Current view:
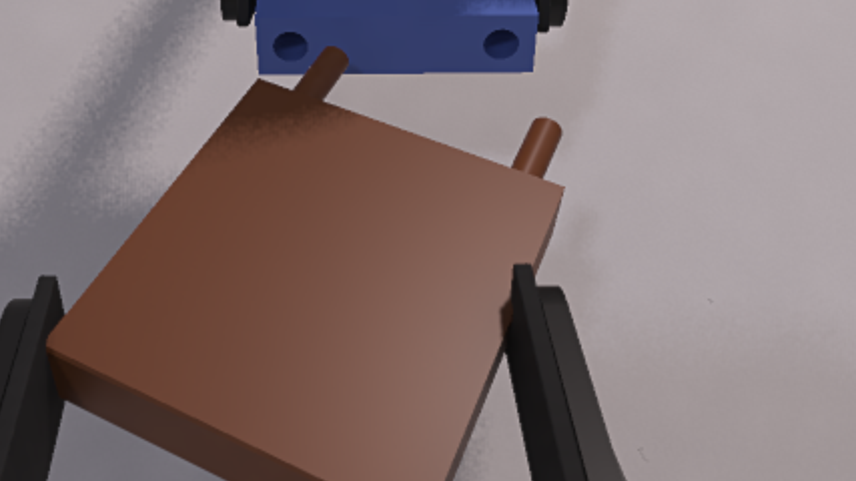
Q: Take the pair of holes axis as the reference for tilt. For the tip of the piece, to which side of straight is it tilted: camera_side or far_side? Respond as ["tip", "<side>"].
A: ["tip", "camera_side"]

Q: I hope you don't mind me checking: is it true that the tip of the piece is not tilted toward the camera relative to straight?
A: No

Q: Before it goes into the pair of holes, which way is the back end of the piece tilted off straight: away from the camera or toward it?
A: The back end is tilted 2° away from the camera.

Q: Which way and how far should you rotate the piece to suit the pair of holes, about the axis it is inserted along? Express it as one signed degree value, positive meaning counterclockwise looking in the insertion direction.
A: +5°

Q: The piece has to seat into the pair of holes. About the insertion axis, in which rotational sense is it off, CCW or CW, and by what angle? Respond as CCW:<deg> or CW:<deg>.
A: CW:5

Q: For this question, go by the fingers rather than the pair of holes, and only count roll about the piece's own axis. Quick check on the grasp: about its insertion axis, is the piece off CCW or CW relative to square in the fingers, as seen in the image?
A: CW

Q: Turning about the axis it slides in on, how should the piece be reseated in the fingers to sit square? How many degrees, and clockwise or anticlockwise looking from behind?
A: 4 degrees anticlockwise

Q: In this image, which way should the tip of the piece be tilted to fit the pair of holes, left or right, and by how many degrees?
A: Left, 25 degrees

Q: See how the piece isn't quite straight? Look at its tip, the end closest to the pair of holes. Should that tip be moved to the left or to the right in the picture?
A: Left

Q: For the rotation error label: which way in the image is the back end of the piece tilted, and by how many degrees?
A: Left, 25°

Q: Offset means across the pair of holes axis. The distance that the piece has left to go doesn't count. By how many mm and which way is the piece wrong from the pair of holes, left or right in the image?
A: 6.1 mm right
